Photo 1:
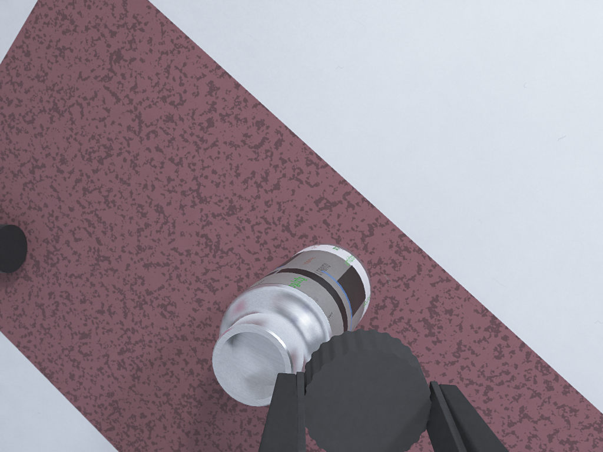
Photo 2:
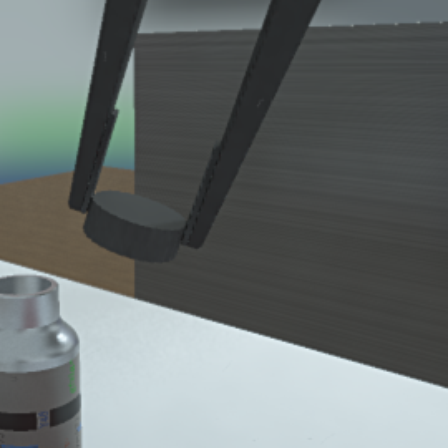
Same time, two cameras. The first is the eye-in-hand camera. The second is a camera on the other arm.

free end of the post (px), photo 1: [251, 366]
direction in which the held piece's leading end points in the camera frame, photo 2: [-0.25, 0.88, 0.40]
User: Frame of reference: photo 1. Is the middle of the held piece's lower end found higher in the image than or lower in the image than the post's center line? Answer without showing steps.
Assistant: higher
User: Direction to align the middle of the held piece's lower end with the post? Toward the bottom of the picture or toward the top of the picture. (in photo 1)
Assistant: down
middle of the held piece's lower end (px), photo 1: [362, 384]
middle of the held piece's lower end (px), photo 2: [129, 241]
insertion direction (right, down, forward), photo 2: [0.04, 0.95, 0.30]
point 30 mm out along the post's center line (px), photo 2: [15, 203]
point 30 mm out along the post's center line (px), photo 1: [212, 406]
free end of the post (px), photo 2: [19, 285]
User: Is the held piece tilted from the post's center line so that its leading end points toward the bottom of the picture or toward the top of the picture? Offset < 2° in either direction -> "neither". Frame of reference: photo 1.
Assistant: up
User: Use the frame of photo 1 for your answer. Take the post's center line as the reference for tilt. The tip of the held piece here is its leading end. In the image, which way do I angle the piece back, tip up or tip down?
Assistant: Tip down
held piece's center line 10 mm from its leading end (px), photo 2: [137, 215]
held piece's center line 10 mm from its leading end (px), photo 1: [365, 403]
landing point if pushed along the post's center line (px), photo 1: [371, 365]
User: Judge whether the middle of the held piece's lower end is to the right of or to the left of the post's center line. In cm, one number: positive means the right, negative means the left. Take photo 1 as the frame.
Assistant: 3.96
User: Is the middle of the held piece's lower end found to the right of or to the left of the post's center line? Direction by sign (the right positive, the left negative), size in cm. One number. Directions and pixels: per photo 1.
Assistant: 3.96
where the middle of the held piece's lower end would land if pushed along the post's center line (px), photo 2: [129, 280]
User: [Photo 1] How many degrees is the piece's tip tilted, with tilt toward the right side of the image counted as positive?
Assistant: -17°
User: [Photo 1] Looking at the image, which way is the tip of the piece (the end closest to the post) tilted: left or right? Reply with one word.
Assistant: left
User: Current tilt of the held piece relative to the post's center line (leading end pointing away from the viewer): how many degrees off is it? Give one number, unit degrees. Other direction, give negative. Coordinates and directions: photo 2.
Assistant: 7
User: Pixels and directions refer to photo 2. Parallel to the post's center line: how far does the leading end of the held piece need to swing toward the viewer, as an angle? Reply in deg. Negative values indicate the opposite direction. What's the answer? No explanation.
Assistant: 7
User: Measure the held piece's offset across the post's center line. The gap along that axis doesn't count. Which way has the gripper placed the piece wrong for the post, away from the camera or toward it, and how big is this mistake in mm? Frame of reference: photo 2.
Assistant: Away from the camera, 2.2 mm.
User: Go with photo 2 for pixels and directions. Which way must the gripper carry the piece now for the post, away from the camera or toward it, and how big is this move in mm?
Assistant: Toward the camera, 2.2 mm.
